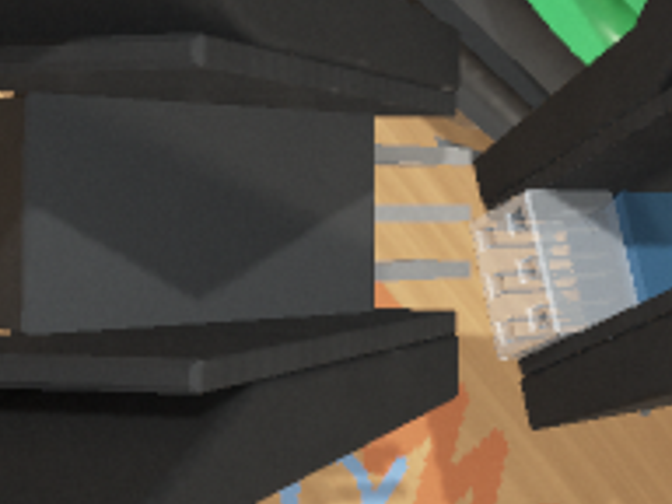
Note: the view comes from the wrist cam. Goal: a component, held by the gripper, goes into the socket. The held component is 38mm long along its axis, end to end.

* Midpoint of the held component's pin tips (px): [448, 212]
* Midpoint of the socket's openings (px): [510, 275]
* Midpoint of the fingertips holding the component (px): [340, 212]
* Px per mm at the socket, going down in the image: 9.8
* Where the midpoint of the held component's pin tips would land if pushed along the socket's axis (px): [547, 213]
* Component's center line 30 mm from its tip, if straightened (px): [117, 211]

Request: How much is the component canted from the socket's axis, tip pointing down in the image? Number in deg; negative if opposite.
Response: 0

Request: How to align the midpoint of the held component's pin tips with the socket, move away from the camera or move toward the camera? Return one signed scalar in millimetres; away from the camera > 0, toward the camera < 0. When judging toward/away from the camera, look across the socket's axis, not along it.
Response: 5.8

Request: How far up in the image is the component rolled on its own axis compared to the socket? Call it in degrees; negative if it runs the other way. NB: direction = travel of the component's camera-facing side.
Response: -19

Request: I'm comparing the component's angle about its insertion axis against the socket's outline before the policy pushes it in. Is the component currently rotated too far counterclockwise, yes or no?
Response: No.

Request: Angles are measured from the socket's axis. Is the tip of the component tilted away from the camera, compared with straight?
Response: No

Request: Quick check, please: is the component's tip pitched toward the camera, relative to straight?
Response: Yes

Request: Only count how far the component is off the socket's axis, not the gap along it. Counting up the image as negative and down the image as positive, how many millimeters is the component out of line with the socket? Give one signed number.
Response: -6.2 mm
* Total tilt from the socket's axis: 2 degrees
